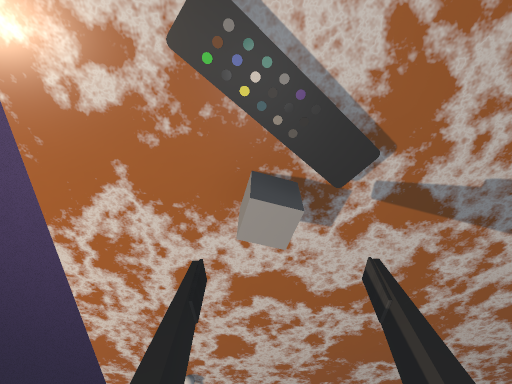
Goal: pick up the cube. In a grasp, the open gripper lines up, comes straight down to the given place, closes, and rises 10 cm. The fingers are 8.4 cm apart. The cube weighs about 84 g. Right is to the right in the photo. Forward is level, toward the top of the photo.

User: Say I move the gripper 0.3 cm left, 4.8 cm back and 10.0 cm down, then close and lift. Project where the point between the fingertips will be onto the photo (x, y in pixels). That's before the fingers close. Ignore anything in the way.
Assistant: [269, 220]

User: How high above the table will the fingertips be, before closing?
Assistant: 1.7 cm

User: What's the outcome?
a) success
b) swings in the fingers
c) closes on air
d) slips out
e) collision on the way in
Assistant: a
